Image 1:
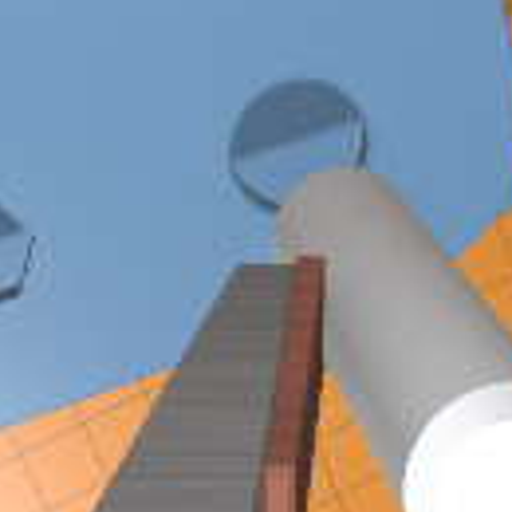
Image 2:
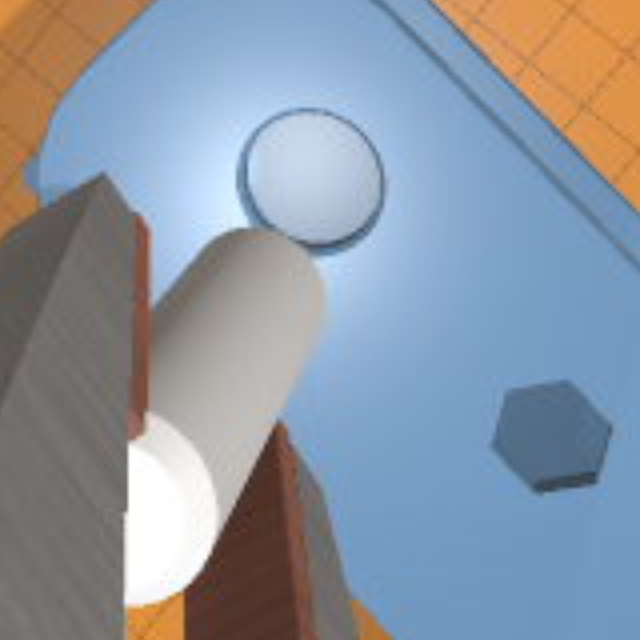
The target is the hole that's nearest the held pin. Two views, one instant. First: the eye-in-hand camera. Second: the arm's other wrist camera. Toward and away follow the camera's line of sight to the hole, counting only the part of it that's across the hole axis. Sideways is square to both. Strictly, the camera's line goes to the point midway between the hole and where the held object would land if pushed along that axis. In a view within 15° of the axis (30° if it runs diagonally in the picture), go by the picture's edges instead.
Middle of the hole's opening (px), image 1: (302, 148)
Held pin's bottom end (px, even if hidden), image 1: (336, 229)
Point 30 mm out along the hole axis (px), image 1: (353, 240)
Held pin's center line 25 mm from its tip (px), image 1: (405, 335)
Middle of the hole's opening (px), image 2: (310, 183)
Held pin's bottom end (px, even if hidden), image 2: (259, 292)
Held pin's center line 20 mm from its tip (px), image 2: (213, 362)
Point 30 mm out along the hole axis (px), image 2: (265, 266)
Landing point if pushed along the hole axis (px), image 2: (306, 203)
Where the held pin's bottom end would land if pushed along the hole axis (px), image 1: (286, 135)
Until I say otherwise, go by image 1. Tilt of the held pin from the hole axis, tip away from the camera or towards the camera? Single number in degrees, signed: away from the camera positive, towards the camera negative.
-1.3
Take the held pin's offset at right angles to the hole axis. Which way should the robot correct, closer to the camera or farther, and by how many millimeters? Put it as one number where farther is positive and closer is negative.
+2.2 mm
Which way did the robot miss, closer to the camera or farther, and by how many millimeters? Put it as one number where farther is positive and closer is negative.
-2.2 mm
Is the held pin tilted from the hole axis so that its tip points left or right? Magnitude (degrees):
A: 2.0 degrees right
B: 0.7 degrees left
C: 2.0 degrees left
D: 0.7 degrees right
C
